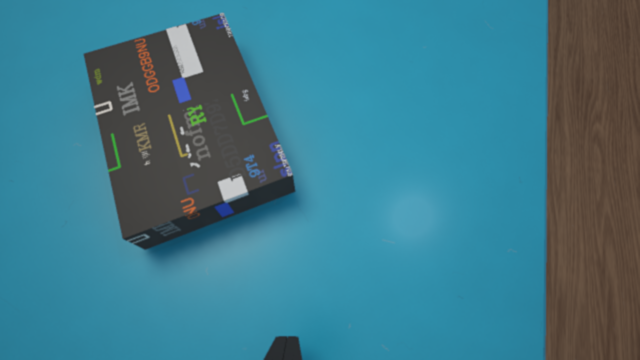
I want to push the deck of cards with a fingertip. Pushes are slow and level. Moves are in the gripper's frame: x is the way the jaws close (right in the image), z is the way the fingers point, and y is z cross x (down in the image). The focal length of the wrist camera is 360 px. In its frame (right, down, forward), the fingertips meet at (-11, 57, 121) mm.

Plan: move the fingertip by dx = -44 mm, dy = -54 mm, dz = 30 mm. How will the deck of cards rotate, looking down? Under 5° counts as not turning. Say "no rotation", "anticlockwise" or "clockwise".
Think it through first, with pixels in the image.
The push goes from (287, 350) to (183, 180).
In the image, it goes mostly up.
The center of mass is at (187, 121).
The push's line passes left of the center of mass.
Pushing up, left of the center of mass, turns it clockwise.
Answer: clockwise
